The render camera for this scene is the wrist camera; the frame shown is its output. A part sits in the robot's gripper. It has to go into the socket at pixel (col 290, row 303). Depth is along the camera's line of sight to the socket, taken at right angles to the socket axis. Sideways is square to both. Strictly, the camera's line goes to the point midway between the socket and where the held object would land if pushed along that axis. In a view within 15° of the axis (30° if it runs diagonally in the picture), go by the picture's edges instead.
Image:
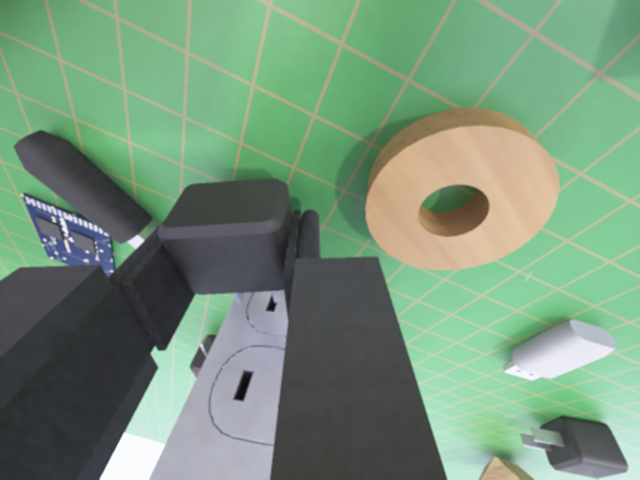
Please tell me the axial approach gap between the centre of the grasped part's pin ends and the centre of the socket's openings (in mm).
3.3 mm

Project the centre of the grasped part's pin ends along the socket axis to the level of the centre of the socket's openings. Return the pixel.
[261, 301]

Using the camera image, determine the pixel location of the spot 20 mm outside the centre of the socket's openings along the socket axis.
[281, 265]

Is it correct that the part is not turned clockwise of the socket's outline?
Yes

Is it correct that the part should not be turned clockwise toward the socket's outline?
No

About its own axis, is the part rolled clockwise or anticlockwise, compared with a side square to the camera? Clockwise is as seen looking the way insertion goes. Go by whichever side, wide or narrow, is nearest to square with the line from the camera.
clockwise

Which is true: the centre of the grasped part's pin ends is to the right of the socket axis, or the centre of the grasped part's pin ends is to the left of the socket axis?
left

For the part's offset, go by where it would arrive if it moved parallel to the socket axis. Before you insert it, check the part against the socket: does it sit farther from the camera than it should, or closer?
Farther

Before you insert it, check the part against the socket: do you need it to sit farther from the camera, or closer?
Closer

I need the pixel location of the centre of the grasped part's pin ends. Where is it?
[259, 296]
